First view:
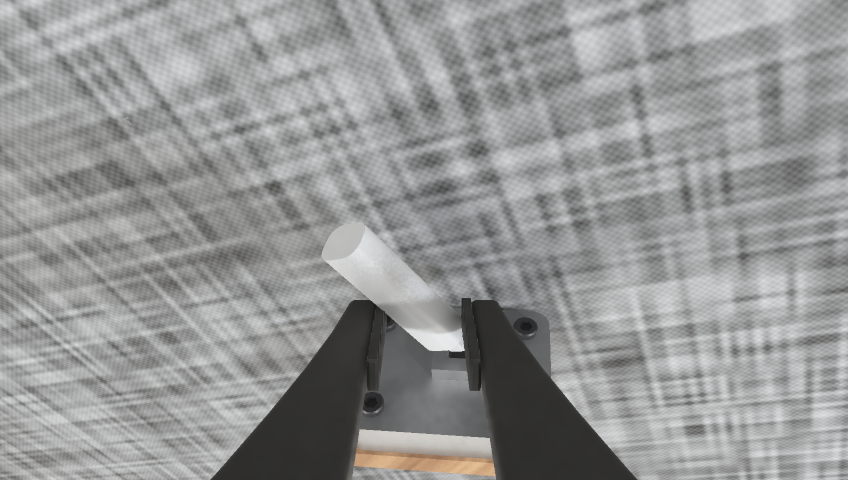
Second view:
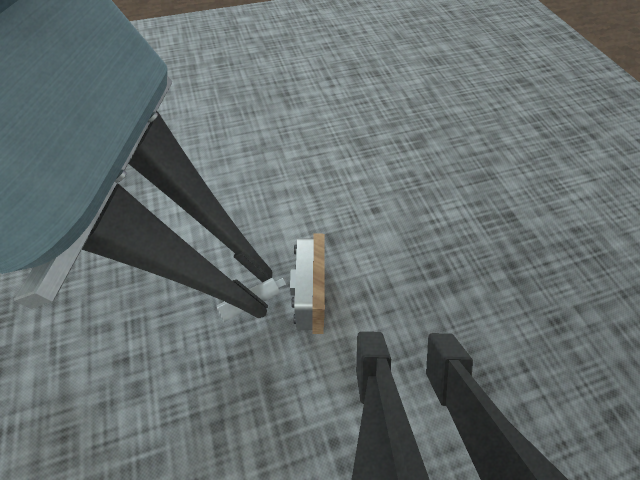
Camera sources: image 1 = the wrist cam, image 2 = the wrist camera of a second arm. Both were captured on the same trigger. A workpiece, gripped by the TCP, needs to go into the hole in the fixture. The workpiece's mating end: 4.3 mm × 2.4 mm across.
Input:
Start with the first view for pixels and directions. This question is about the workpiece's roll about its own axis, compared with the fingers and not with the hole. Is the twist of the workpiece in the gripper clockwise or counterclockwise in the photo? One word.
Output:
clockwise
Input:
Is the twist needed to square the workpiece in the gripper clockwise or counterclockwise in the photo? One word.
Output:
counterclockwise
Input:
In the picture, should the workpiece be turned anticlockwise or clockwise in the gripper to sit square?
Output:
anticlockwise
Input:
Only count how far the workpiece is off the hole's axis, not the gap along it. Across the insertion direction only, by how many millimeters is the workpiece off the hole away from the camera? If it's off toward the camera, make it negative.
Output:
-1 mm
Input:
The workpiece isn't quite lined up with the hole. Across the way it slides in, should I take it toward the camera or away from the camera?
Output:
away
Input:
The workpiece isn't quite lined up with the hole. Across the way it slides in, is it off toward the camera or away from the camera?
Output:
toward
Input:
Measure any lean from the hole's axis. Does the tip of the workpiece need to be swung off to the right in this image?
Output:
No.
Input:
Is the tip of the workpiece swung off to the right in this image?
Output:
Yes.
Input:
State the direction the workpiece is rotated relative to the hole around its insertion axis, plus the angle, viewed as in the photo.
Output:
clockwise, 15.4°
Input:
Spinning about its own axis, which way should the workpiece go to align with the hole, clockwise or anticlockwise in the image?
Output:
It should go anticlockwise.
